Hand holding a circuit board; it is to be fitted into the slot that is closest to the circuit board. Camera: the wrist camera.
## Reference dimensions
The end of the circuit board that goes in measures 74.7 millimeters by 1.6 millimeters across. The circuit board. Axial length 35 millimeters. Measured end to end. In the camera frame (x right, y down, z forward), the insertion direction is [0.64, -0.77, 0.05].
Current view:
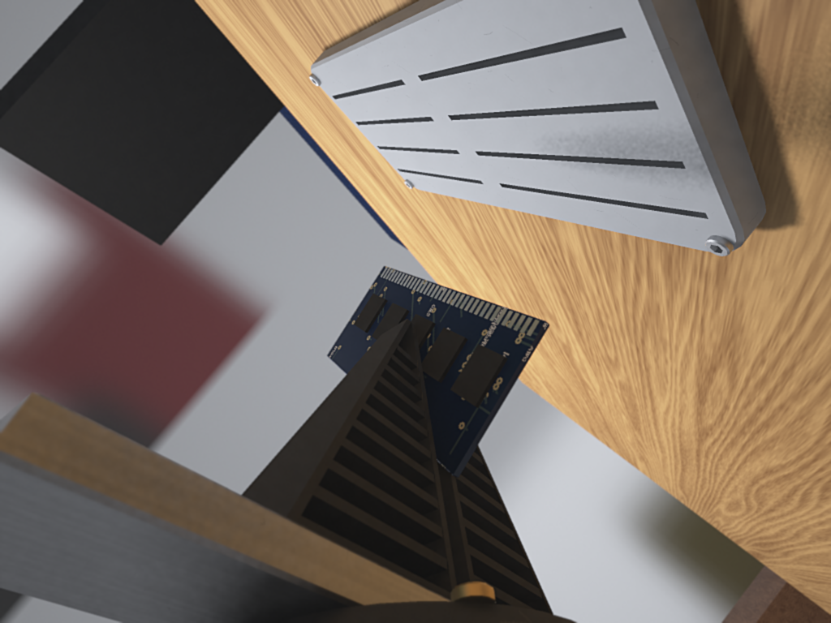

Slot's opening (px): (554, 157)
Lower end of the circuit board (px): (446, 287)
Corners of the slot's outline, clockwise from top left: (476, 151), (676, 161), (680, 168), (480, 155)
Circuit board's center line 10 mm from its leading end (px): (426, 319)
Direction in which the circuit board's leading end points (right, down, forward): [0.53, -0.85, 0.07]
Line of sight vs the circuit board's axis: 81°
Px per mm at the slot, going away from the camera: 1.8
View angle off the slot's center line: 64°
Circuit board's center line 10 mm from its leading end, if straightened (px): (422, 316)
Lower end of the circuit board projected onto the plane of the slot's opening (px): (552, 160)
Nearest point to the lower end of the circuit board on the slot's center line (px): (446, 286)

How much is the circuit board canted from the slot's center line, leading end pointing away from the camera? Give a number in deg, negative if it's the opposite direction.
1

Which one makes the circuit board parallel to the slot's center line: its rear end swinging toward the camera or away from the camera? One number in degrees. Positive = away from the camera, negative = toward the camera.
1

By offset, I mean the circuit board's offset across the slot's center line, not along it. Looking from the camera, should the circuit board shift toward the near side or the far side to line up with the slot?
Near side

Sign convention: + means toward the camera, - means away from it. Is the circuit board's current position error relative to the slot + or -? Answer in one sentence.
The error is -.

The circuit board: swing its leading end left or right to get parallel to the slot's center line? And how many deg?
Right, 8°

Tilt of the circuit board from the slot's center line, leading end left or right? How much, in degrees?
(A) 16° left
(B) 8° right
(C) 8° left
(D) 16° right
C
